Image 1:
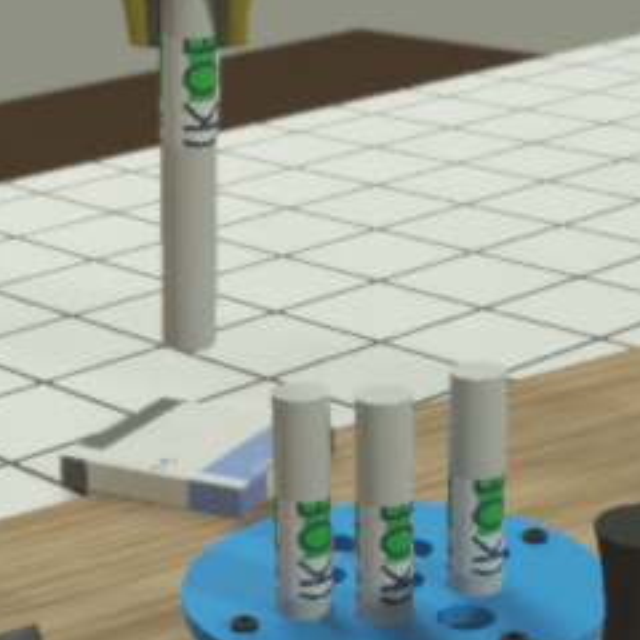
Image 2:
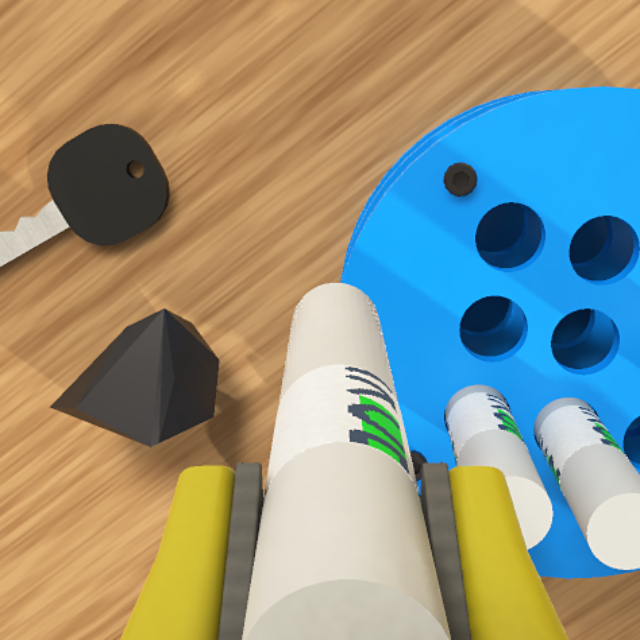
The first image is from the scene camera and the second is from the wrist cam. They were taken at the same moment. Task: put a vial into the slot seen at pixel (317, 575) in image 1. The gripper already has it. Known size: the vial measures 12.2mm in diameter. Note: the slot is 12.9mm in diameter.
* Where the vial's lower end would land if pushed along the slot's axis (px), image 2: (344, 268)
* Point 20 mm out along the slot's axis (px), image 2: (506, 353)
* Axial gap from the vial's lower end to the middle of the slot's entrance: 51 mm
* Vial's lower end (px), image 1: (188, 343)
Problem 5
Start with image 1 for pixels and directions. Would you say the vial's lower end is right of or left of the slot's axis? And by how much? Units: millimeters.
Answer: Left, 27 mm
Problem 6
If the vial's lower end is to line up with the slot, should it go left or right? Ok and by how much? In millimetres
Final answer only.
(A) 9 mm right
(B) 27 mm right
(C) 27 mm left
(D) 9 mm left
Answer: B
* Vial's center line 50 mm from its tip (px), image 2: (339, 441)
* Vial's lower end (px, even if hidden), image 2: (335, 324)
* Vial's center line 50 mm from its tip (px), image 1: (188, 117)
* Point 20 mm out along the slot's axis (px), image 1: (316, 492)
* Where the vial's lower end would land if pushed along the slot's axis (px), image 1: (197, 555)
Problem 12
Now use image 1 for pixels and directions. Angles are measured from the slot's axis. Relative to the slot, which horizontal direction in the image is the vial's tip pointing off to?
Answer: Left
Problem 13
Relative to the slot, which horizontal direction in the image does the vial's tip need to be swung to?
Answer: Right
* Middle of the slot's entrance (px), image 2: (493, 329)
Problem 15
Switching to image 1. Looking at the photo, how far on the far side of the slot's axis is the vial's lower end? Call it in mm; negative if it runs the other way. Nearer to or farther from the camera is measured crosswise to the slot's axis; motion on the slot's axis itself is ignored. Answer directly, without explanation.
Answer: +13
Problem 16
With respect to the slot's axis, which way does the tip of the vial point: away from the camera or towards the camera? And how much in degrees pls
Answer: Away, 1 deg
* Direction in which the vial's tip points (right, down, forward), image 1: [0.01, 0.90, 0.43]
